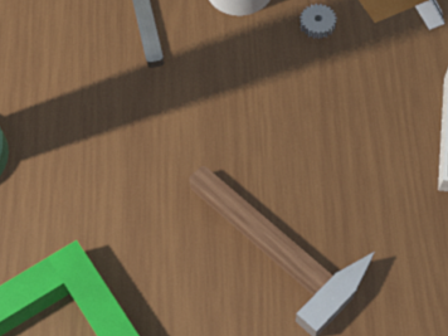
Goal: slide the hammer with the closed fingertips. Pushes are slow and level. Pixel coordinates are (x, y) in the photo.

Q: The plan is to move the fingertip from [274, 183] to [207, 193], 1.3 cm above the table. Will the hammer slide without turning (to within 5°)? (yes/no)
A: no
